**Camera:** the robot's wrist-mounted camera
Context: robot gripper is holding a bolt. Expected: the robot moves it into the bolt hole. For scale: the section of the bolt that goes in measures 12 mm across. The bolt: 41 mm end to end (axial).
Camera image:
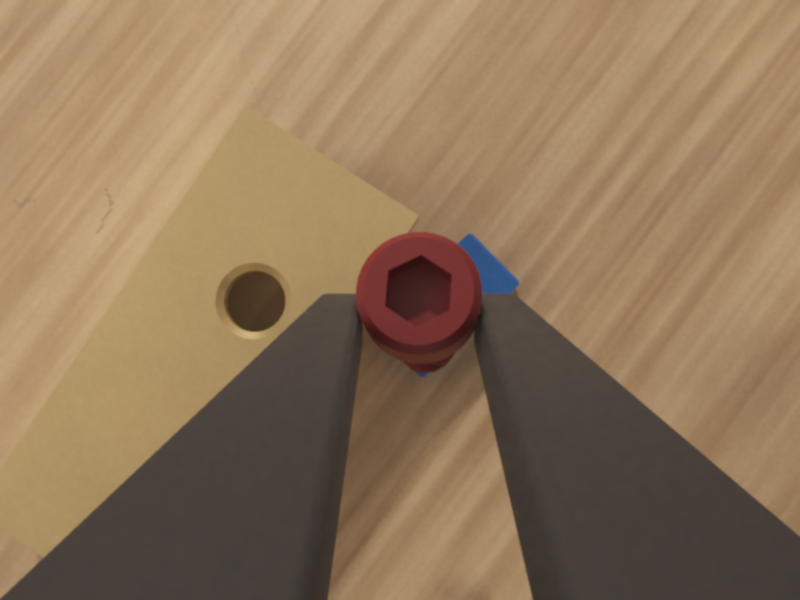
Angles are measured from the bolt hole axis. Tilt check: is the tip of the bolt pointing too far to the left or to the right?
right
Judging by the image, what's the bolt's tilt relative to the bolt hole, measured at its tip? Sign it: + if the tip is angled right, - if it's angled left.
2°
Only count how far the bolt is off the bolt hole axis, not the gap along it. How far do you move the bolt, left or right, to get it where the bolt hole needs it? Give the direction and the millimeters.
34.1 mm left
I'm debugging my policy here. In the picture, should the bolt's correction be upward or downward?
Upward
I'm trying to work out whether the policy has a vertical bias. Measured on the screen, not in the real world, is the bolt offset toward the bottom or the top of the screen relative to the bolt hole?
Bottom
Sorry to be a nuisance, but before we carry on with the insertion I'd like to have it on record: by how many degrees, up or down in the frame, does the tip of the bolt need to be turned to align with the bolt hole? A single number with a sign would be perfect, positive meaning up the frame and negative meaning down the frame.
+8°
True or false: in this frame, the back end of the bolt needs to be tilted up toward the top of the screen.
False
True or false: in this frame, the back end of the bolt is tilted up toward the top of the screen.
True
